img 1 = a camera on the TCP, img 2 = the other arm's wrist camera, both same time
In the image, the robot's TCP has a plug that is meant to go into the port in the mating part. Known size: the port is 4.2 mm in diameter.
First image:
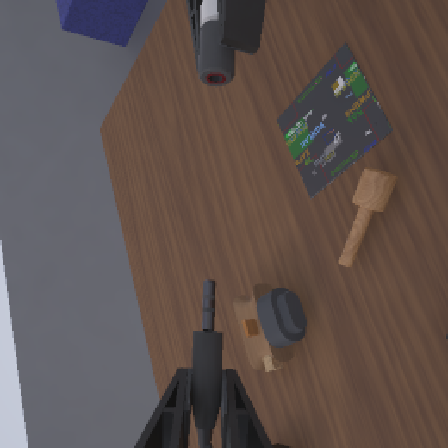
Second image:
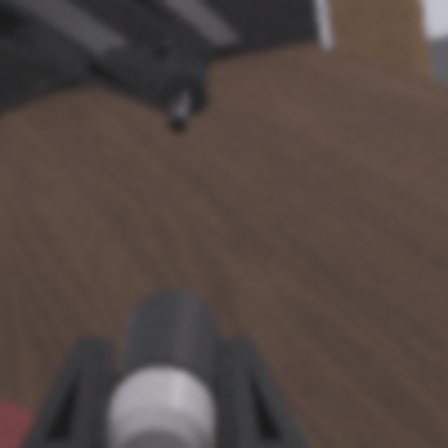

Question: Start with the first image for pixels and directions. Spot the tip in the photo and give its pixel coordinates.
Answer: (209, 280)
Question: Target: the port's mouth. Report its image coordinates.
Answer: (215, 78)
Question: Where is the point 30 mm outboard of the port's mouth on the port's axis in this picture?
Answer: (212, 177)
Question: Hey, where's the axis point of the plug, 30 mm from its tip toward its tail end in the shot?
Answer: (206, 391)
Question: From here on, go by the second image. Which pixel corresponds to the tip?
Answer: (177, 124)
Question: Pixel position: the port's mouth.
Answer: (173, 327)
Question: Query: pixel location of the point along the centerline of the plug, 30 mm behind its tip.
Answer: (187, 67)
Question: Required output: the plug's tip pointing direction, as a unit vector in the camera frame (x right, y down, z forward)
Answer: [-0.06, 0.32, -0.95]
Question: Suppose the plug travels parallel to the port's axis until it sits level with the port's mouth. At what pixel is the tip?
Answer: (144, 313)
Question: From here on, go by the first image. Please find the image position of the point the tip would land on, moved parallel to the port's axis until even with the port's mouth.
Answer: (215, 71)
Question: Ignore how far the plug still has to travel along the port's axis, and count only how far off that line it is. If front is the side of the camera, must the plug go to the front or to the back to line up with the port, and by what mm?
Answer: To the back, 3.6 mm.
